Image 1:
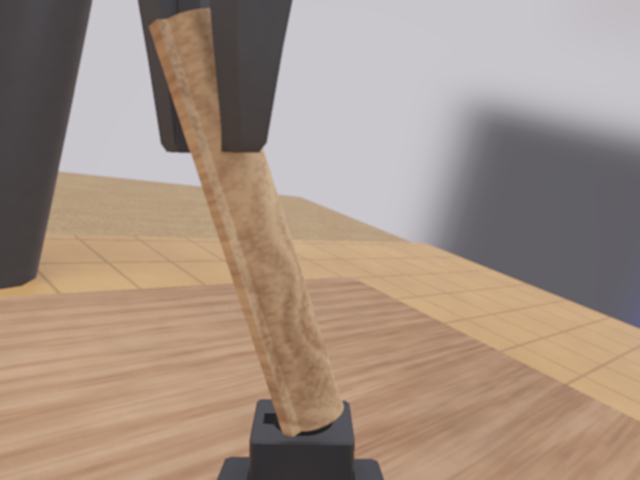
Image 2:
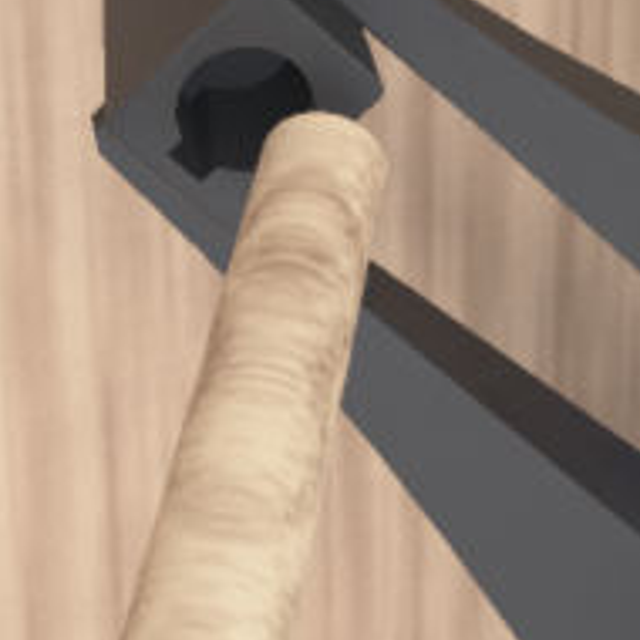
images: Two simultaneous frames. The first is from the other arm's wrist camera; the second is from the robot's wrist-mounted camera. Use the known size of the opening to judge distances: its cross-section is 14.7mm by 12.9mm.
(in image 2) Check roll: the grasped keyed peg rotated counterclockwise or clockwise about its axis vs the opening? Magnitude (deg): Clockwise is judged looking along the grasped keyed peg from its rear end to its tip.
43° counterclockwise
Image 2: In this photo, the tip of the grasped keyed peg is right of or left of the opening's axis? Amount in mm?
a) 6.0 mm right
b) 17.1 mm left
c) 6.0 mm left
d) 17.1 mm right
a
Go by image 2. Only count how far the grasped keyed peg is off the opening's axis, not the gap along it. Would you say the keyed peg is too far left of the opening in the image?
No
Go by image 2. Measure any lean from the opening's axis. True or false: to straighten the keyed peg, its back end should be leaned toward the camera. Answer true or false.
true
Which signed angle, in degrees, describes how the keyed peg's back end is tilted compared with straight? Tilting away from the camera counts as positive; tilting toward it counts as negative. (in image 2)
+8°
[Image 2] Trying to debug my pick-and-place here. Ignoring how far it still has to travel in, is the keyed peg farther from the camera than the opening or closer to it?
Farther
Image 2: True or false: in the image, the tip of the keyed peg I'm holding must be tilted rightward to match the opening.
False
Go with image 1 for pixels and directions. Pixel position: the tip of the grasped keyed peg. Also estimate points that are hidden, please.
(315, 414)
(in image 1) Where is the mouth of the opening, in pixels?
(302, 419)
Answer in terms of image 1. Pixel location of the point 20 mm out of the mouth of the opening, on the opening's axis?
(305, 329)
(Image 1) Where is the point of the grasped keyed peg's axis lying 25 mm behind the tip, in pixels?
(277, 295)
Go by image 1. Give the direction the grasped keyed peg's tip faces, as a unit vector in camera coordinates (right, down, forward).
[0.29, 0.95, 0.14]
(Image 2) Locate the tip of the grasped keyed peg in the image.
(324, 163)
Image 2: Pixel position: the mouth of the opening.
(245, 110)
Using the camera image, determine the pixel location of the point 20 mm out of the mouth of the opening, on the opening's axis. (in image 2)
(265, 218)
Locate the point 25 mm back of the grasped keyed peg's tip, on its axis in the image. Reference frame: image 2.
(276, 358)
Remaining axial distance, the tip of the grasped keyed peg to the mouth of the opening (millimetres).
5.0 mm
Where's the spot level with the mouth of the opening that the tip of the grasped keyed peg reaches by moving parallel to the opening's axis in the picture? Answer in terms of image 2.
(317, 137)
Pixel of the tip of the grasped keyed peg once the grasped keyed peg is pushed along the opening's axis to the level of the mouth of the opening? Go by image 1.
(315, 438)
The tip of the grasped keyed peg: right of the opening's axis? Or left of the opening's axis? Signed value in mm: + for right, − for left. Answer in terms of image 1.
2.6
